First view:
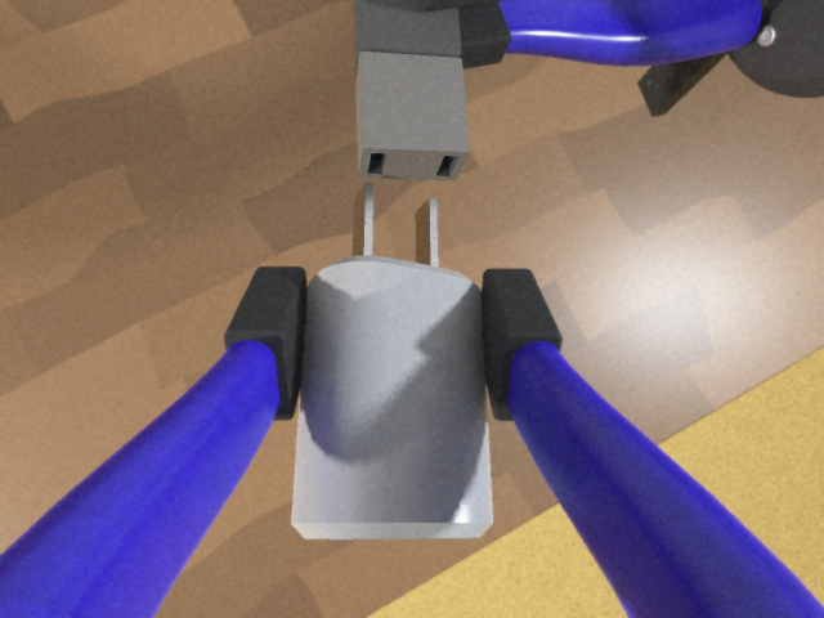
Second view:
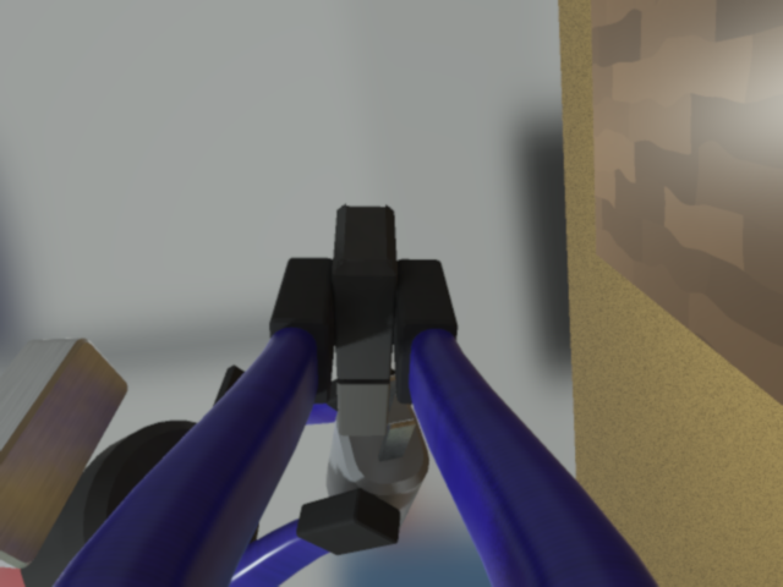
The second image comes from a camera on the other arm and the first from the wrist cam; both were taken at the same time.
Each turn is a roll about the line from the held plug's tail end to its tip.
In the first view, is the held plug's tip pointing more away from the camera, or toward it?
Away
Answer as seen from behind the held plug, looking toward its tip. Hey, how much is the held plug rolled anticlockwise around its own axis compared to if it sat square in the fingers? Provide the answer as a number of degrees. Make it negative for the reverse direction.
-23
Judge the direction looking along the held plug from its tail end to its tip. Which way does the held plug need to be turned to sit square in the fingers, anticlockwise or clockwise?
Anticlockwise
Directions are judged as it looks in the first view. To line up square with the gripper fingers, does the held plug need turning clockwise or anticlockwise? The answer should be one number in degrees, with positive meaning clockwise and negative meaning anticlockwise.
-23
